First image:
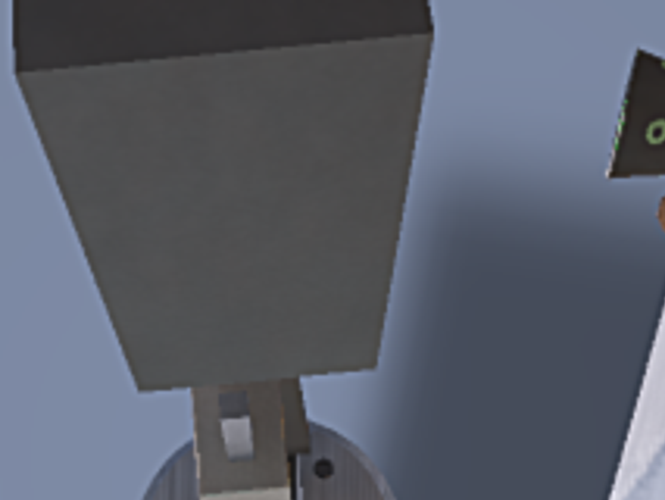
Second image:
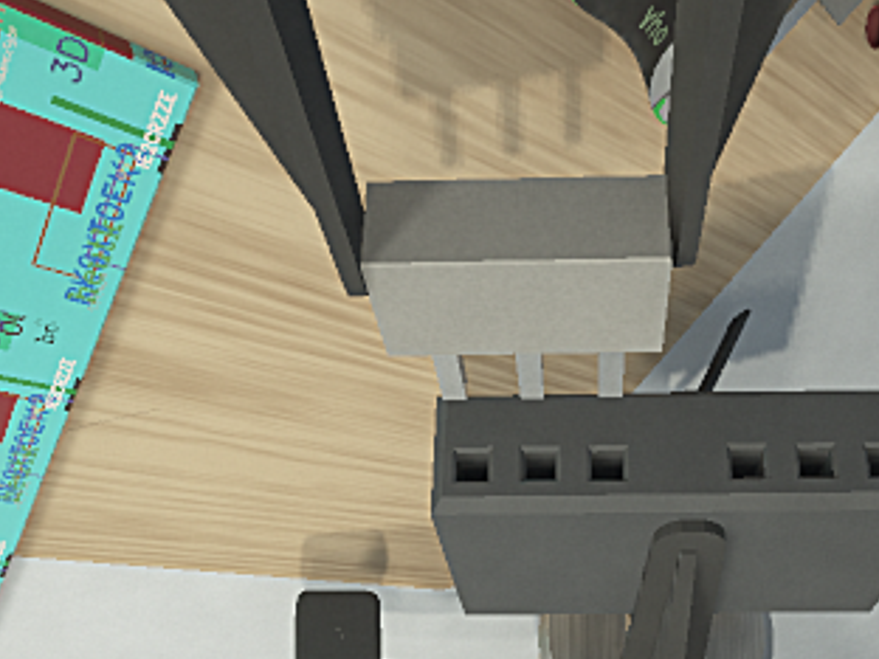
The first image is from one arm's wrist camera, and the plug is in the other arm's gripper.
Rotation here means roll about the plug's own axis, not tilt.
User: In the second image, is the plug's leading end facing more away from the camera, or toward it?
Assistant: away

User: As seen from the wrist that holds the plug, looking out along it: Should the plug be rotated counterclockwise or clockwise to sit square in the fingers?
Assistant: counterclockwise
